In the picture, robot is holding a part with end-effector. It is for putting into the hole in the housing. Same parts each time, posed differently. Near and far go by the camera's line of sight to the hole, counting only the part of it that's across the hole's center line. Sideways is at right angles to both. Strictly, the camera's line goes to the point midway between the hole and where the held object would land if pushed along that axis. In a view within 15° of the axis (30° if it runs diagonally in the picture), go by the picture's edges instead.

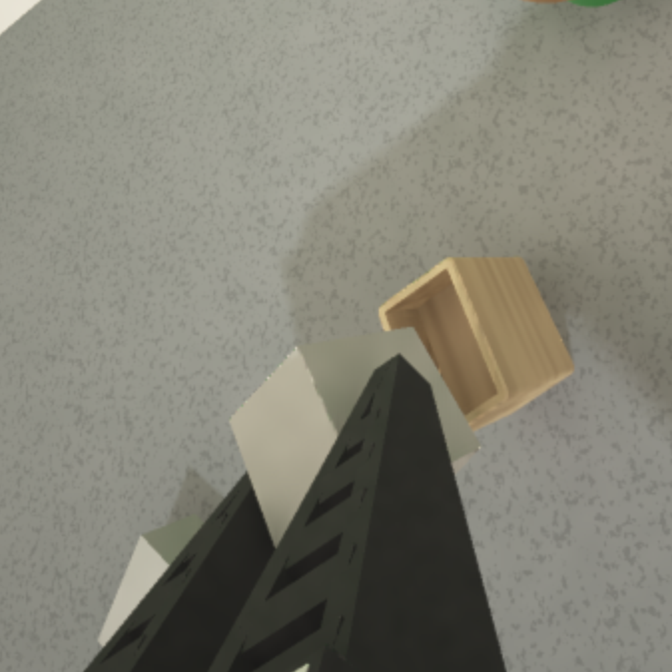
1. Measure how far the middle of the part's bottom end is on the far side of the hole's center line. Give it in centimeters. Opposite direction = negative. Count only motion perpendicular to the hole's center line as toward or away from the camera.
-0.07

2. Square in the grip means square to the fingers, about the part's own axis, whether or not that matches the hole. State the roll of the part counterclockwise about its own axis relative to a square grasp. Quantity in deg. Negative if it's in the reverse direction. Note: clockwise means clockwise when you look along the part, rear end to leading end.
11

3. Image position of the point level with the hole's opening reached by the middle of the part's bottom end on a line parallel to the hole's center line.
x=449, y=401

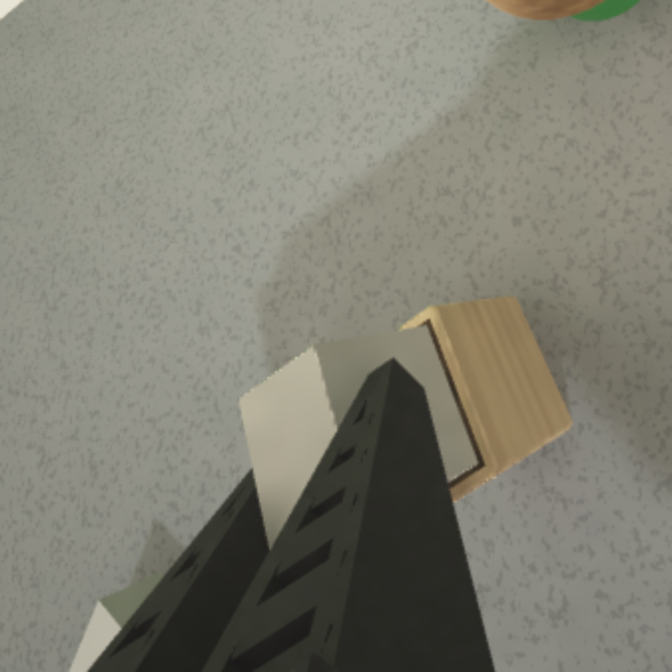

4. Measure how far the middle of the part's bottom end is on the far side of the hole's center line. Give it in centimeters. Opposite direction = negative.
0.00

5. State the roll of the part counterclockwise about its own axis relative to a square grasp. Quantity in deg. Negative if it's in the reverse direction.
0

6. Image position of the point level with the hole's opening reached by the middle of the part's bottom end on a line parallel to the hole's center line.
x=418, y=412

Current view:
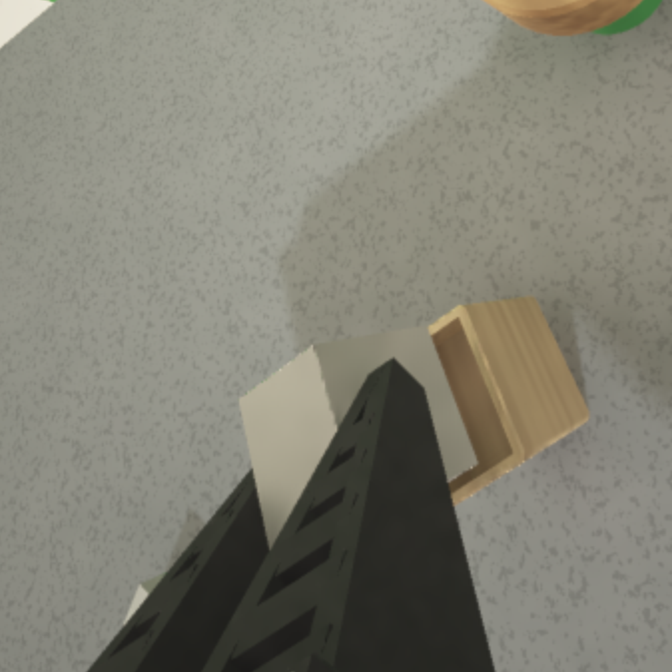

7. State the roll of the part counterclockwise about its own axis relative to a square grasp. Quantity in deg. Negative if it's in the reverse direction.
0

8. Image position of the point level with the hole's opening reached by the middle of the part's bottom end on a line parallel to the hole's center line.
x=449, y=401

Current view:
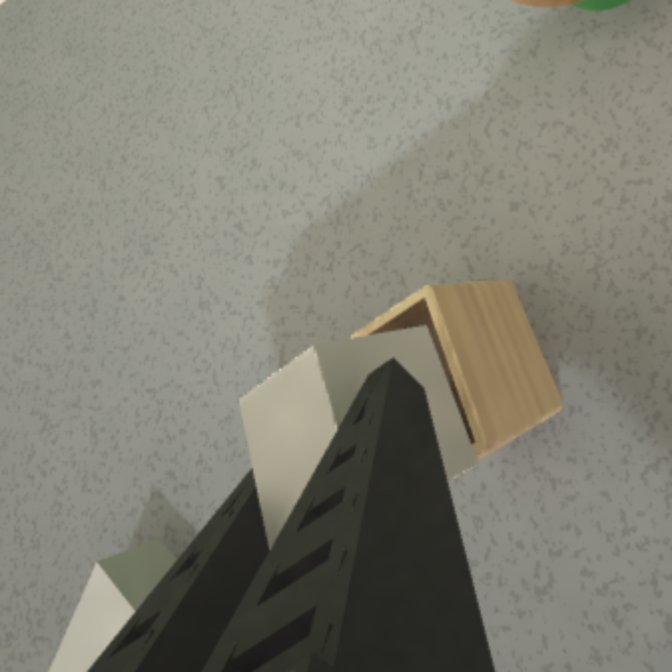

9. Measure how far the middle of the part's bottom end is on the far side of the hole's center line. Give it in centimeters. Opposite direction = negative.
-0.06

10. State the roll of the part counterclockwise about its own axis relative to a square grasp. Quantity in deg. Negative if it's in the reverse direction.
0

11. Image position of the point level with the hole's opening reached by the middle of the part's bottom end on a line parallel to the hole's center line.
x=418, y=412

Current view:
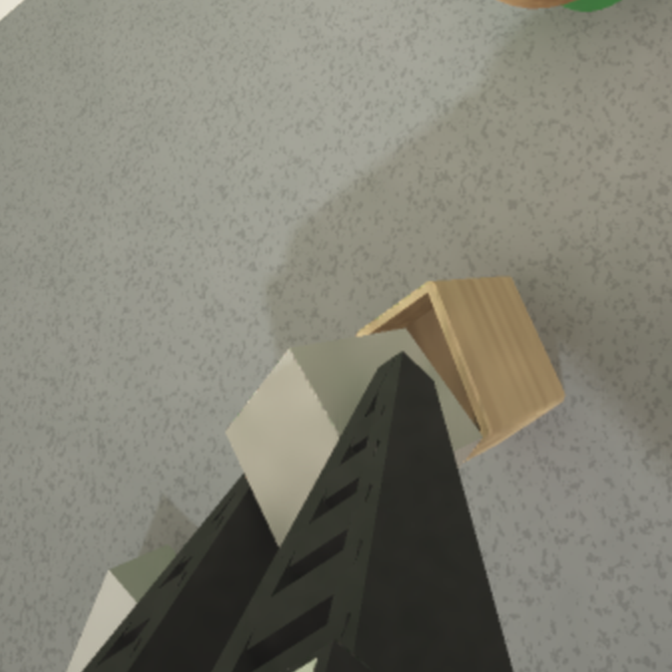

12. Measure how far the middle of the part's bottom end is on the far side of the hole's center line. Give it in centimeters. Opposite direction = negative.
-0.08

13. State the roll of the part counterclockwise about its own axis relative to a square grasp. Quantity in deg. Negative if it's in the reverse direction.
17

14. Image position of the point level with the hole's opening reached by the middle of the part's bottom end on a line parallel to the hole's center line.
x=426, y=410

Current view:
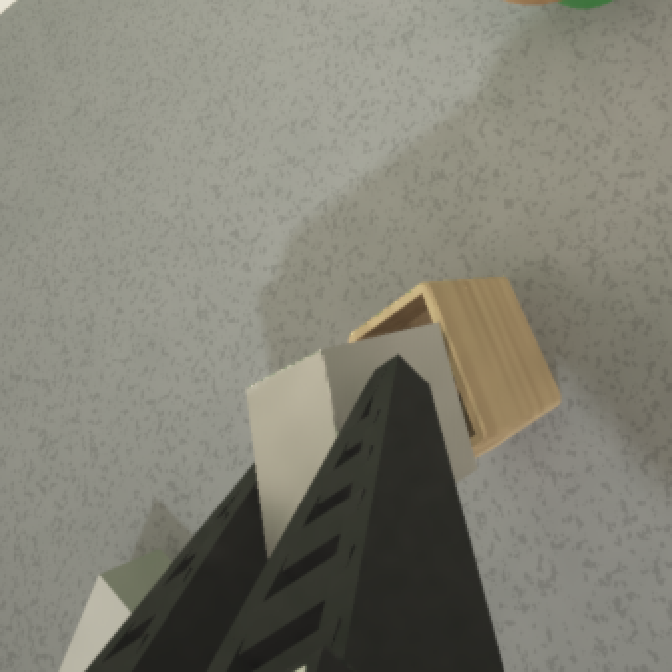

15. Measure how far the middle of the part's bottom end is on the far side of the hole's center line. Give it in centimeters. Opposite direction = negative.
-0.19

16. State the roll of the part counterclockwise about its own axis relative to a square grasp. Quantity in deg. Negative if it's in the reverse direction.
-8

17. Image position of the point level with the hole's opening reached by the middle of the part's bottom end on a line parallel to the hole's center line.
x=425, y=406

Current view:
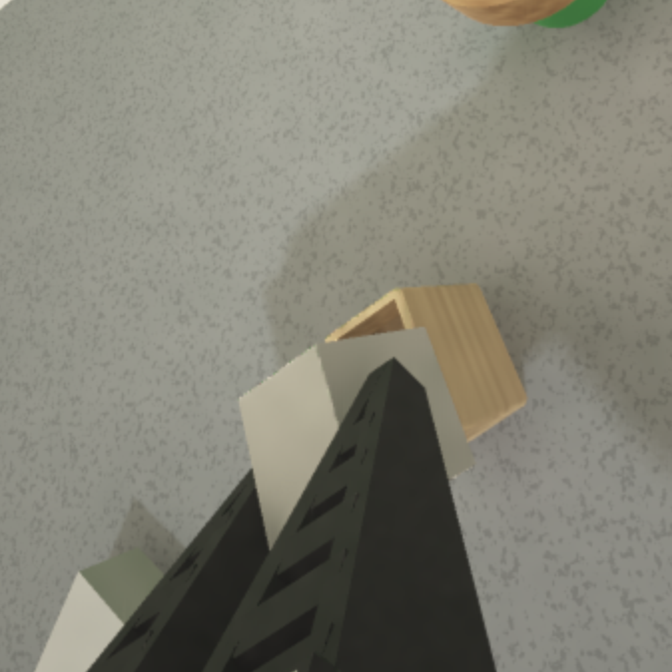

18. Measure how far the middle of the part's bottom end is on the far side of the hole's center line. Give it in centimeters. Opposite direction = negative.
-0.87

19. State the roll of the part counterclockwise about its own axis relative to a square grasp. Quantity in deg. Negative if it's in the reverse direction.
0

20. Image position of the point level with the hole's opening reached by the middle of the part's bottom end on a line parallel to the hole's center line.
x=433, y=407
